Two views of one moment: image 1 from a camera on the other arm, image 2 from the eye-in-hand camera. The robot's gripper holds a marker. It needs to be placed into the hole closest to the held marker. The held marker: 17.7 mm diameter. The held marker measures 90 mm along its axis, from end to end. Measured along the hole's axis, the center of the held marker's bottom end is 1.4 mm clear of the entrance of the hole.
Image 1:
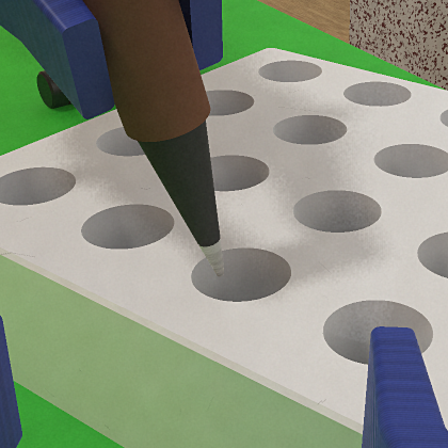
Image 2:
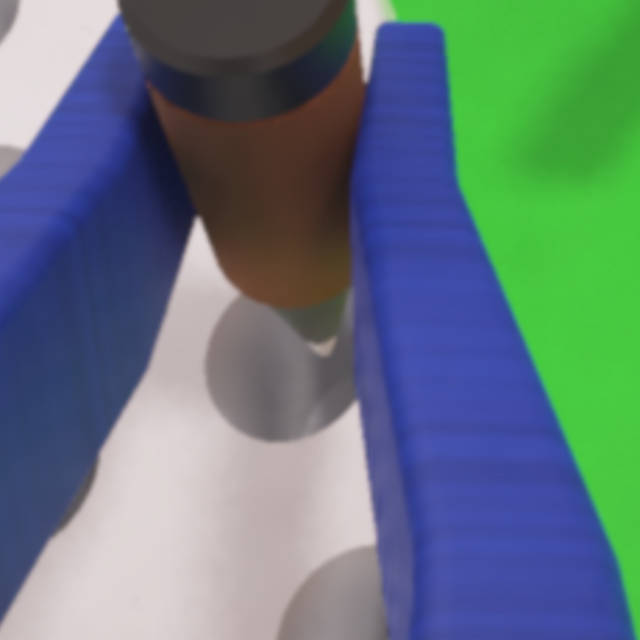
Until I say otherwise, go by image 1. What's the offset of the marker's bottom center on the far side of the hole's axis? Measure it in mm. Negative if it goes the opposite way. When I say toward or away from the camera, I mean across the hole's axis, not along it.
-2.0

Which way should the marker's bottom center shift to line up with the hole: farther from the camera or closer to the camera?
Farther

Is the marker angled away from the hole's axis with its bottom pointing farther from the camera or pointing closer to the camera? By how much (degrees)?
Farther, 5 degrees

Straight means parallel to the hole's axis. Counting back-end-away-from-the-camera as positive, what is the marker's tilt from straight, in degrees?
-5 degrees

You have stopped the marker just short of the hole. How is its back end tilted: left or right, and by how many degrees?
Left, 11°

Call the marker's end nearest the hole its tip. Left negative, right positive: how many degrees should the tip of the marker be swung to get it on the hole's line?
-11°
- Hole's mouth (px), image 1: [241, 273]
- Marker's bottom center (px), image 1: [220, 274]
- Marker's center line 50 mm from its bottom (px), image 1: [153, 75]
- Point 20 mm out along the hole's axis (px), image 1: [235, 197]
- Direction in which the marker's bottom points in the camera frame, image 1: [0.17, 0.73, 0.66]
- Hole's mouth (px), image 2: [289, 352]
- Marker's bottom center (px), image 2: [324, 349]
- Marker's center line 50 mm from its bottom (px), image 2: [286, 190]
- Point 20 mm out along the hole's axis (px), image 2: [239, 299]
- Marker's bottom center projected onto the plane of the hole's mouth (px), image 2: [327, 353]
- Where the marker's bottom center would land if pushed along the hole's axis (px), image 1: [221, 279]
